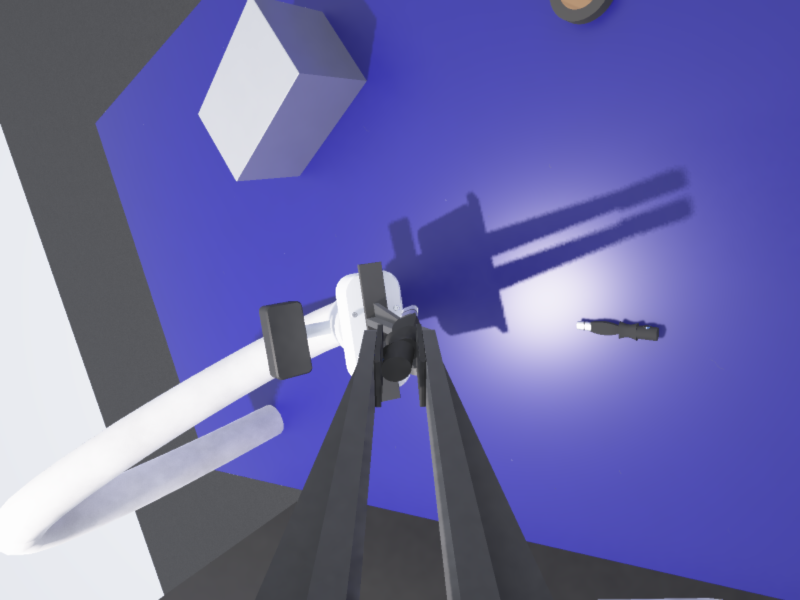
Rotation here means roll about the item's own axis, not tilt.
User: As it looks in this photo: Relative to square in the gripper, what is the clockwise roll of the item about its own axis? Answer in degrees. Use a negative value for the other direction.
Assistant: -23

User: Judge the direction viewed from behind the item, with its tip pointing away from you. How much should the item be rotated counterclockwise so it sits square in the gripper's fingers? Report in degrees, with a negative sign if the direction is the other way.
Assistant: -23
